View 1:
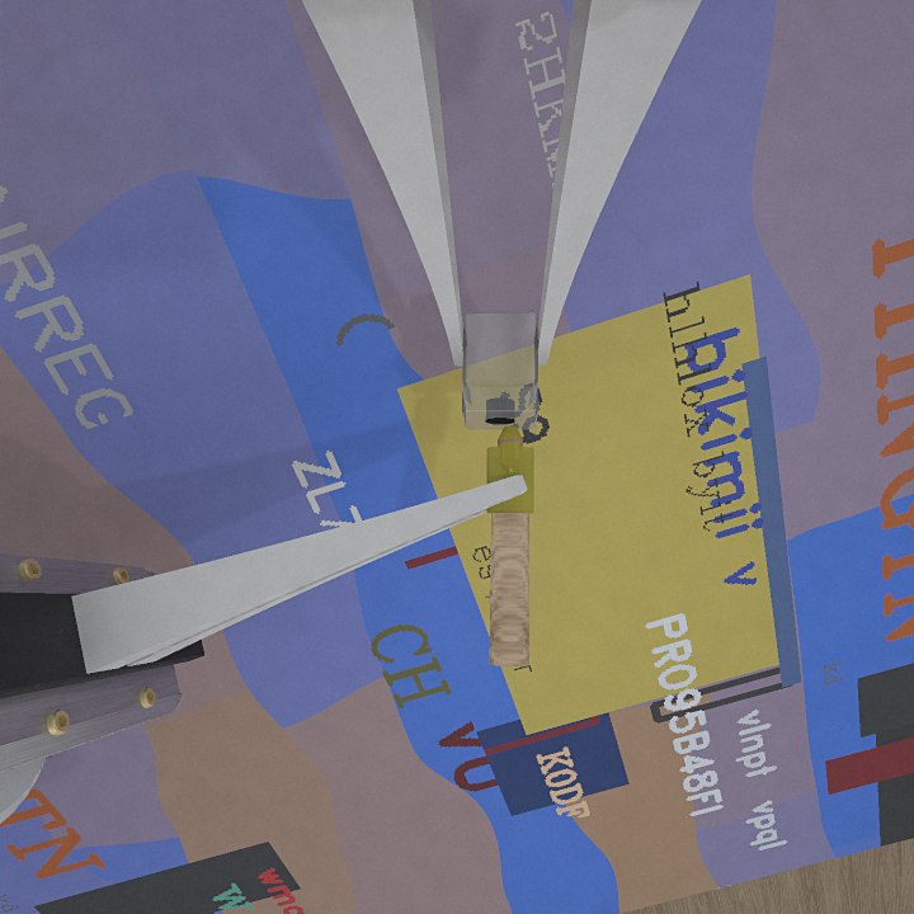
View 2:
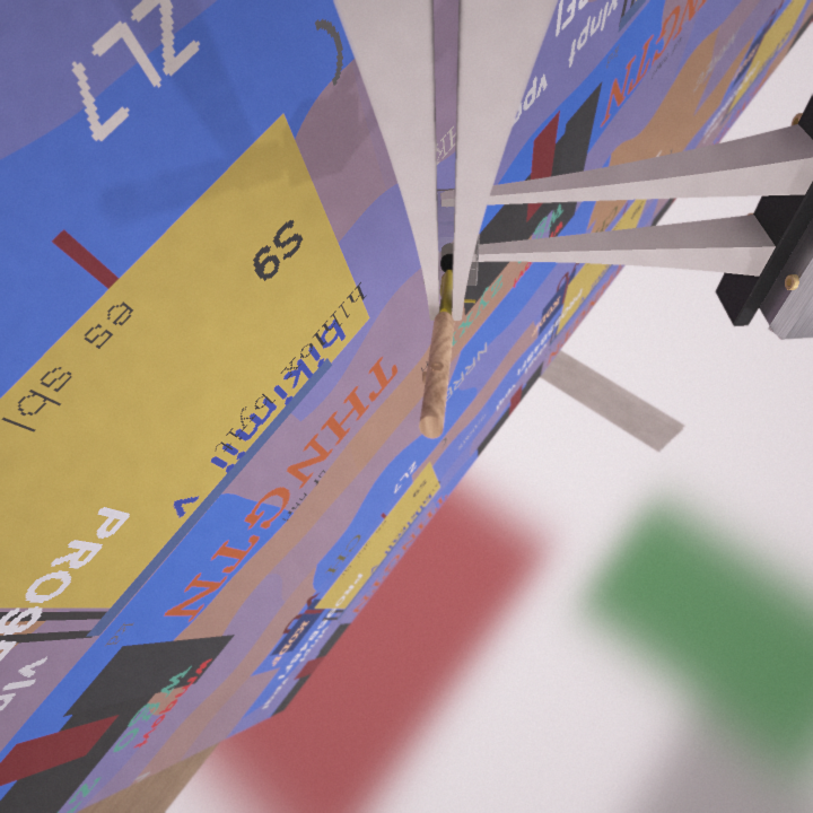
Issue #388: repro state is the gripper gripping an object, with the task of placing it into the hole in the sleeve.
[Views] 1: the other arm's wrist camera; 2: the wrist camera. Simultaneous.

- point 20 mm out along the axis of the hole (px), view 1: (499, 502)
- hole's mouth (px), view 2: (450, 263)
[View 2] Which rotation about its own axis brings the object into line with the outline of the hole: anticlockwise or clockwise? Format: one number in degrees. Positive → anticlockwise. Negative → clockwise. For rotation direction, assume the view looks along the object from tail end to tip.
0.4
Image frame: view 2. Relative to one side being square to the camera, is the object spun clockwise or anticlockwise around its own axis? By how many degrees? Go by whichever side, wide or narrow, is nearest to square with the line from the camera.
anticlockwise, 5.2 degrees
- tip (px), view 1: (510, 427)
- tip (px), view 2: (450, 273)
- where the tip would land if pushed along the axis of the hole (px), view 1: (510, 421)
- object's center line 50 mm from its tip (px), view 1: (509, 638)
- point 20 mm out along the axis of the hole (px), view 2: (450, 310)
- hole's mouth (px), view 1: (500, 421)
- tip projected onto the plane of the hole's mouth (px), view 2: (450, 270)
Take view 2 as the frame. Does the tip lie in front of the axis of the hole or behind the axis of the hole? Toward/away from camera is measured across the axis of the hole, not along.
behind
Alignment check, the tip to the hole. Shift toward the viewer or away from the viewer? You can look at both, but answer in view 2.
toward
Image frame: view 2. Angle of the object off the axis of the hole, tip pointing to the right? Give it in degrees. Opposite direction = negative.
4.9
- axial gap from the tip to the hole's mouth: 0.0015 m
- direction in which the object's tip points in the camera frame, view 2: [0.13, -0.80, 0.59]
